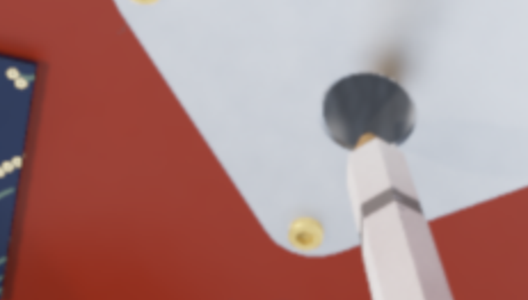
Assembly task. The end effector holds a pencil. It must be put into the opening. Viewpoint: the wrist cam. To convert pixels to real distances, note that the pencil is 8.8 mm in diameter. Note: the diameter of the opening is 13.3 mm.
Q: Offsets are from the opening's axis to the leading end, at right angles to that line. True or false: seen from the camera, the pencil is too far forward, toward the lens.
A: False
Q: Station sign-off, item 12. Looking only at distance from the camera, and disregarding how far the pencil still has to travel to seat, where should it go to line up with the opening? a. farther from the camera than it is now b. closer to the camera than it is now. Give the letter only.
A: b
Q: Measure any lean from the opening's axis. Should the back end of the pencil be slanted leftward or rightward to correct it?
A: It should be slanted leftward.
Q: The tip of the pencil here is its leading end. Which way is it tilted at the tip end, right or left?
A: left
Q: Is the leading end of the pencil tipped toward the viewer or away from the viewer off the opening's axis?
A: Away
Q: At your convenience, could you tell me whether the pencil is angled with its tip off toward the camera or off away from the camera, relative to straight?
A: Away
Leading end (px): [366, 134]
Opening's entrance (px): [367, 114]
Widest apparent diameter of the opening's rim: 92 px
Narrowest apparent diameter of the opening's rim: 75 px
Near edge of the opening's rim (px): [373, 76]
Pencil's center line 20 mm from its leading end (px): [381, 188]
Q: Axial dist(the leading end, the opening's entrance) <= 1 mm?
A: Yes
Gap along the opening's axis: 0.3 mm
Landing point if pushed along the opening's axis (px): [366, 133]
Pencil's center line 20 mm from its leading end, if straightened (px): [350, 224]
